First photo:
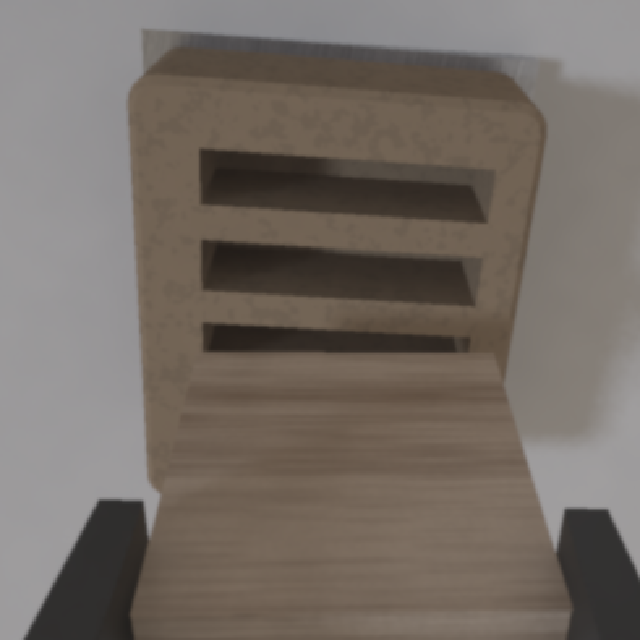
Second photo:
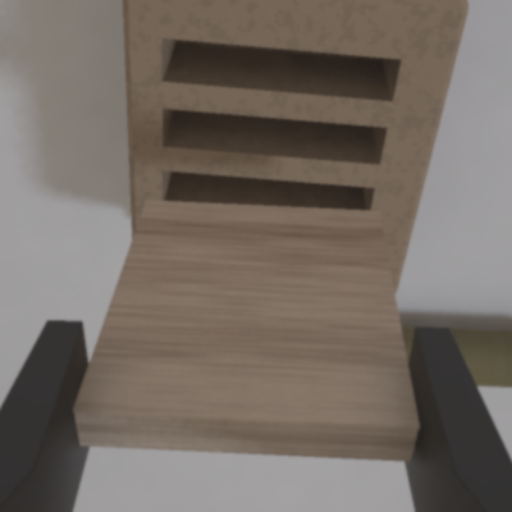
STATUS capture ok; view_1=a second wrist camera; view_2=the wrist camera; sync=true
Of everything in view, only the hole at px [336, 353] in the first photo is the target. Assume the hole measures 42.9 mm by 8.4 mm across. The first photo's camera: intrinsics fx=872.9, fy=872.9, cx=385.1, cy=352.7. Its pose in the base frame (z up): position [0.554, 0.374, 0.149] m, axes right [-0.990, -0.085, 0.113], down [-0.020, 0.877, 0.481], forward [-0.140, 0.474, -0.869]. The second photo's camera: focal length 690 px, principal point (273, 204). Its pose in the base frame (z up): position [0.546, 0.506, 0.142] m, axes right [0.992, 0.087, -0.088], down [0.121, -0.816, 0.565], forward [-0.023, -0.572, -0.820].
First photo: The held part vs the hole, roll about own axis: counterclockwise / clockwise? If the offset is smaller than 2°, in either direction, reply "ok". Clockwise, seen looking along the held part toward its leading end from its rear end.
Counterclockwise
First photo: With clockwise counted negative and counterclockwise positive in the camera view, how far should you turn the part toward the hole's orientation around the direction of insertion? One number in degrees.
-3°
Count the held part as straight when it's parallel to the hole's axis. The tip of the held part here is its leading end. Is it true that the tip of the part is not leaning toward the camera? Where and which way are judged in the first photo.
No
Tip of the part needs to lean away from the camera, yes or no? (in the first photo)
Yes
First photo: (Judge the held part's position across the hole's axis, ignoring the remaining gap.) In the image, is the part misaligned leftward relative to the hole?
No
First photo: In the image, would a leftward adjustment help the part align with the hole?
Yes
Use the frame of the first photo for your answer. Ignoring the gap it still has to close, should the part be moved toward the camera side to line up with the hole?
No
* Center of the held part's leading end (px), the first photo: (346, 371)
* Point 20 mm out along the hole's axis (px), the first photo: (335, 420)
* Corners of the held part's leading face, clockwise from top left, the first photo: (197, 351), (493, 352), (489, 390), (200, 390)
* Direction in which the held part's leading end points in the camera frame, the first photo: [-0.05, -0.51, 0.86]
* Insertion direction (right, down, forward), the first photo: [-0.04, -0.48, 0.88]
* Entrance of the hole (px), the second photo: (273, 137)
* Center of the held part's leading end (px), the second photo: (262, 220)
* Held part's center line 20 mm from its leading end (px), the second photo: (256, 292)
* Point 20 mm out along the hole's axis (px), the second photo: (271, 195)
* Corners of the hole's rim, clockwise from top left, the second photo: (162, 108), (387, 127), (379, 164), (162, 146)
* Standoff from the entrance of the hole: 17.9 mm
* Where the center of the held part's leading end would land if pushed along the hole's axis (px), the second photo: (265, 166)
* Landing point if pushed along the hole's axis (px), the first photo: (346, 315)
